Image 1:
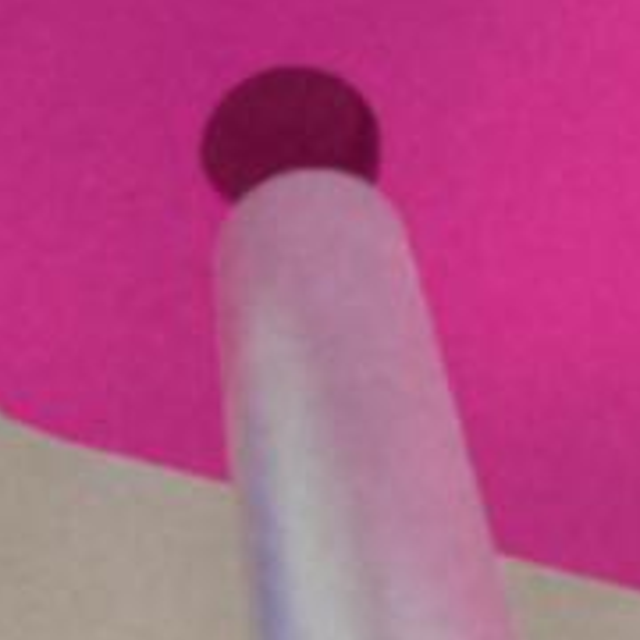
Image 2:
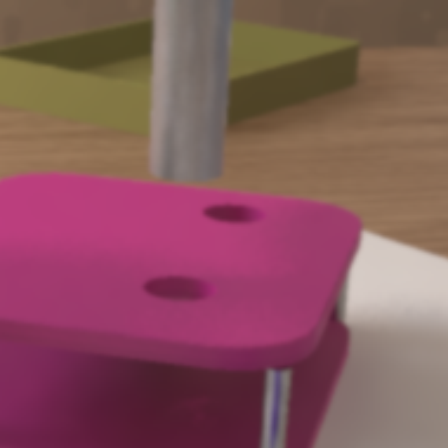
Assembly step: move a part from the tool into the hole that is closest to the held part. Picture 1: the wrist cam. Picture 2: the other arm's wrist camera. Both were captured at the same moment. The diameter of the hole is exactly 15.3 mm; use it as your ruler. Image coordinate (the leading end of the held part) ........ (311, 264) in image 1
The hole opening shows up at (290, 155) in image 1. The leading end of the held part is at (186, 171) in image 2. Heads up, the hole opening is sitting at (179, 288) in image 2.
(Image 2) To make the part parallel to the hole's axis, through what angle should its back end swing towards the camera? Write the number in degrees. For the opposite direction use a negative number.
0

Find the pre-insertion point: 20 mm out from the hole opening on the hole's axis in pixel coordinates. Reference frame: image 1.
(306, 242)

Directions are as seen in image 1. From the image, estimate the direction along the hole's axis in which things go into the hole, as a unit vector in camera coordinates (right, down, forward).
[0.00, -0.52, 0.85]

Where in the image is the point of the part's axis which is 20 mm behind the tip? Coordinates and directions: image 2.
(191, 67)

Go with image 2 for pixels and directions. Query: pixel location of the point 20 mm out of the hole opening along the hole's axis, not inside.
(184, 192)

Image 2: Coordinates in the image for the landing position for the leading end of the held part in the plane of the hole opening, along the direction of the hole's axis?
(180, 288)

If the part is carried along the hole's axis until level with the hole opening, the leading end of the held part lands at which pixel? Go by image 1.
(291, 157)

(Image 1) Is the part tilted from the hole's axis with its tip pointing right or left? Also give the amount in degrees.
0 degrees
